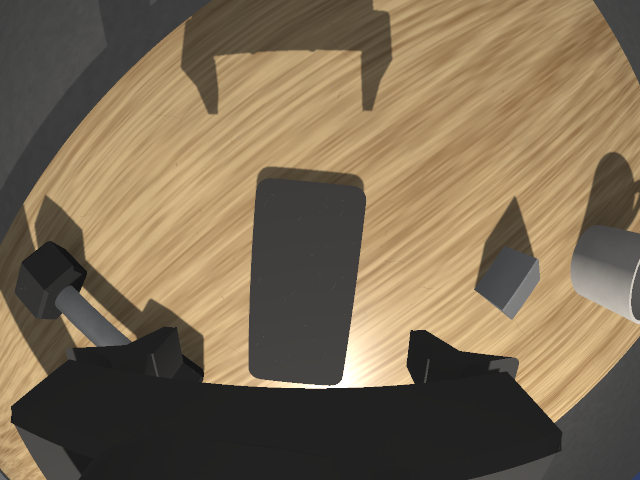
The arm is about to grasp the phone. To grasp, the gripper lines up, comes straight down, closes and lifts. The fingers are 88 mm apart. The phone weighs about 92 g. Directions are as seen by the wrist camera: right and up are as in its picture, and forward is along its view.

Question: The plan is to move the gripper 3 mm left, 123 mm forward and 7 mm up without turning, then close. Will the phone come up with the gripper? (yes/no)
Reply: yes

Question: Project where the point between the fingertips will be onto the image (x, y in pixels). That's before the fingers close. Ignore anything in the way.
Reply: (301, 285)

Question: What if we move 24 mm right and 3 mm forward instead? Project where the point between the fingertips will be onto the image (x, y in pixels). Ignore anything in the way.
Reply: (354, 348)

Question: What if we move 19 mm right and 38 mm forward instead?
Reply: (336, 325)

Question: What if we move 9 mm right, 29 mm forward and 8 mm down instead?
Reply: (316, 347)

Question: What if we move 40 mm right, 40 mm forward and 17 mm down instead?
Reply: (377, 354)
